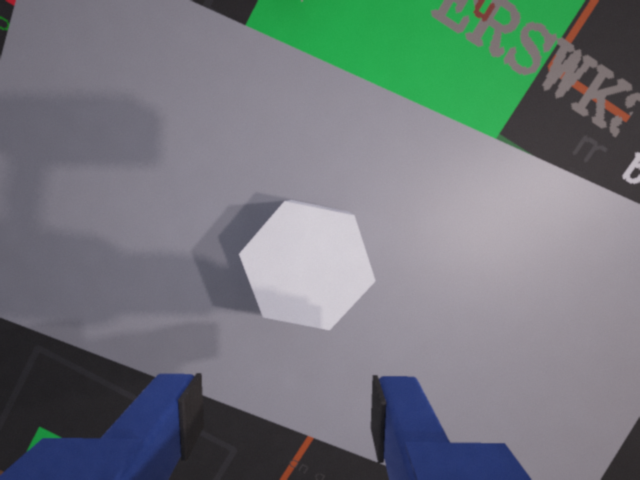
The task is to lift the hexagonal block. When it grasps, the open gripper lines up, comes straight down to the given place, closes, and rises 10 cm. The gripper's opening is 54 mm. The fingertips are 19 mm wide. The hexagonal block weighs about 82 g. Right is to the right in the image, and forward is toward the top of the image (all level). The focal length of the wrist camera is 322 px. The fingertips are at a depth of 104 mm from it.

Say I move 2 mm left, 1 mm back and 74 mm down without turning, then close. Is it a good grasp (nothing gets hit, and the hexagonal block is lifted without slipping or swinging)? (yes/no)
no

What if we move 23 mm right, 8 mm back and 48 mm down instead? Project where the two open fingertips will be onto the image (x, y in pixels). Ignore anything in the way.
[288, 352] and [402, 353]

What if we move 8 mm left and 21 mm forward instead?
[173, 337] and [346, 339]

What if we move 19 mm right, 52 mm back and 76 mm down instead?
[288, 398] and [382, 399]
